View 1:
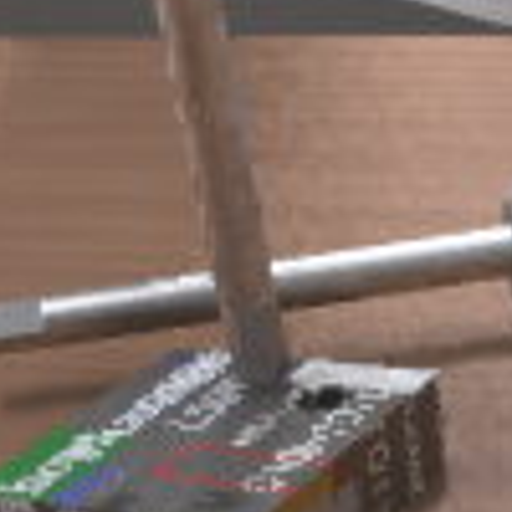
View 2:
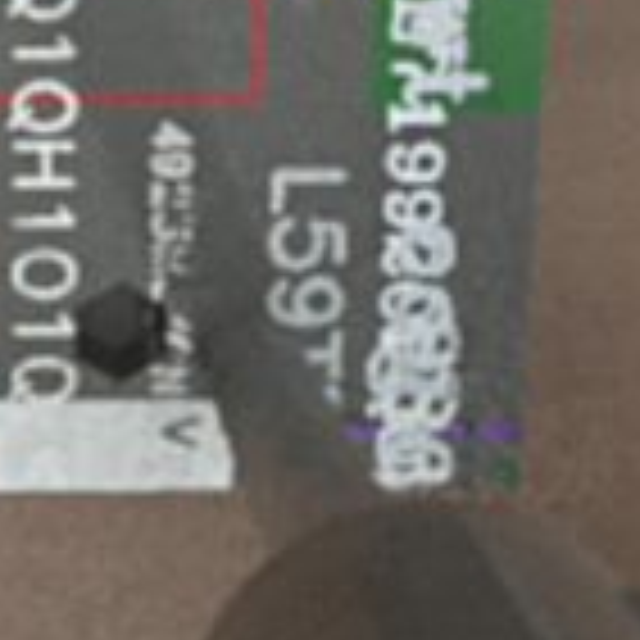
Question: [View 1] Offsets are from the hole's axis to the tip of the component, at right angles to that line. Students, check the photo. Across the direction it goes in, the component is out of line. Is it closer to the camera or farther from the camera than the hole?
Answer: Farther
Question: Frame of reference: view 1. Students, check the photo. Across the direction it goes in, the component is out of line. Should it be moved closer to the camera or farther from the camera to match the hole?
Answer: Closer
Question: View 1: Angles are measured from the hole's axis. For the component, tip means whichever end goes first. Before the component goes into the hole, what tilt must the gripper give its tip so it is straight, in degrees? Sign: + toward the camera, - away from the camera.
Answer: +4°
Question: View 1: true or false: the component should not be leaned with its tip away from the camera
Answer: true
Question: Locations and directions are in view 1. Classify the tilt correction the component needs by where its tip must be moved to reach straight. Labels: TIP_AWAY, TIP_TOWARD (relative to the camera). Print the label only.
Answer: TIP_TOWARD
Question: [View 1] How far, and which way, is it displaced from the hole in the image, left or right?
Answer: 6.5 mm left
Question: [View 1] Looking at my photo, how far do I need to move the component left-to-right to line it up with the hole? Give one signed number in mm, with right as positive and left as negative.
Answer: +6.5 mm
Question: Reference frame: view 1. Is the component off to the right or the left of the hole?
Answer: It's off to the left.
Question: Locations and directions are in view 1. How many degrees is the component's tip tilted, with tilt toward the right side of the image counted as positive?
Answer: 3°
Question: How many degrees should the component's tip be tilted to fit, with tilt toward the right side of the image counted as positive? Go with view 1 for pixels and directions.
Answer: -3°
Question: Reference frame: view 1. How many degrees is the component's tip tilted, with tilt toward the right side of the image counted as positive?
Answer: 3°
